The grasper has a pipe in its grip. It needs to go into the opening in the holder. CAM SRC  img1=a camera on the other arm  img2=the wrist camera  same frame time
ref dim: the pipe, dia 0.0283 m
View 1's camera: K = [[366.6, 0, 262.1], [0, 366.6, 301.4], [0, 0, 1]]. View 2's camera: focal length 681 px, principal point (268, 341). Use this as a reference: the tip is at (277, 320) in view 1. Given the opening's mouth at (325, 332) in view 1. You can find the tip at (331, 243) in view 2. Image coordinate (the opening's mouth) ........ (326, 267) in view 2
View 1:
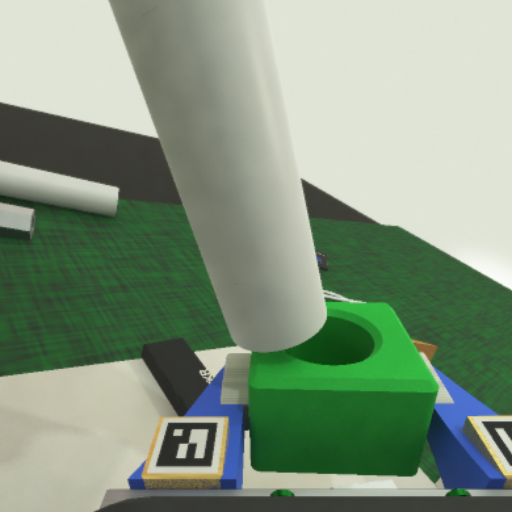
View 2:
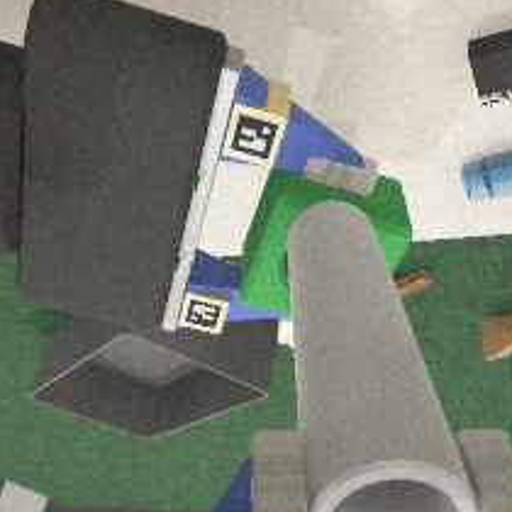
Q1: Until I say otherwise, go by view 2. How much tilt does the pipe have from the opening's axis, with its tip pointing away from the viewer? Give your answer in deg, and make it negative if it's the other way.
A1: 14
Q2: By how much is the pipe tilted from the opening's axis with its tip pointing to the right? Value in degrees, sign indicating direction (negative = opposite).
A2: -2
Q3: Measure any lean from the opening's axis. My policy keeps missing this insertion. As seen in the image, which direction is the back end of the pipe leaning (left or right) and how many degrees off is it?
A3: Right, 2 degrees
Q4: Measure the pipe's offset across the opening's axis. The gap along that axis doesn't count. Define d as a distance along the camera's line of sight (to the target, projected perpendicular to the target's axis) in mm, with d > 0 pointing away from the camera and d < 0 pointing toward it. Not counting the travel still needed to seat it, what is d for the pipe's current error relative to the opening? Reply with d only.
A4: -15
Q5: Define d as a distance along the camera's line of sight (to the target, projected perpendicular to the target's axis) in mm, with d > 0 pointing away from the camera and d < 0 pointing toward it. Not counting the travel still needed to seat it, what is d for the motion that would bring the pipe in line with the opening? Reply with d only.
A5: 15
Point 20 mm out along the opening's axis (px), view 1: (330, 271)
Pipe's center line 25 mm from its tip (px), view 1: (255, 240)
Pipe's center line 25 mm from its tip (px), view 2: (338, 276)
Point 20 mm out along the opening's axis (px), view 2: (330, 307)
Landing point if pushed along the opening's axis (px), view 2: (329, 231)
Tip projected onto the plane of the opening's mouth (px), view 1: (277, 339)
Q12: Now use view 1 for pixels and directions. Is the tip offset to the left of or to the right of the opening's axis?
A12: Left
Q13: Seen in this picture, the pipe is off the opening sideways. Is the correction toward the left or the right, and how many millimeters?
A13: Toward the right, 14 mm
